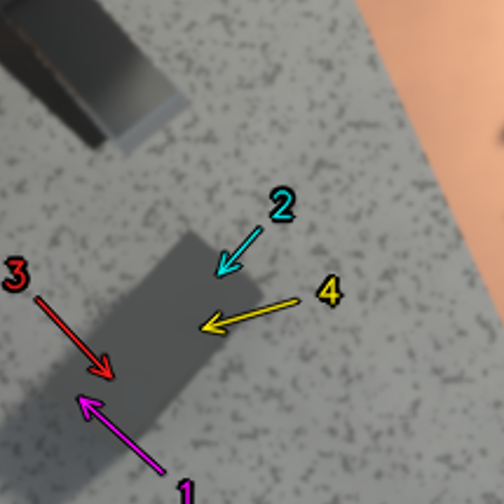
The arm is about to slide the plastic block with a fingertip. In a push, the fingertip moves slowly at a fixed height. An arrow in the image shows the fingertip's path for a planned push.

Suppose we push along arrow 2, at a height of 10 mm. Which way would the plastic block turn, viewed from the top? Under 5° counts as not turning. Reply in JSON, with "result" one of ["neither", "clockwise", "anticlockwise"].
{"result": "neither"}
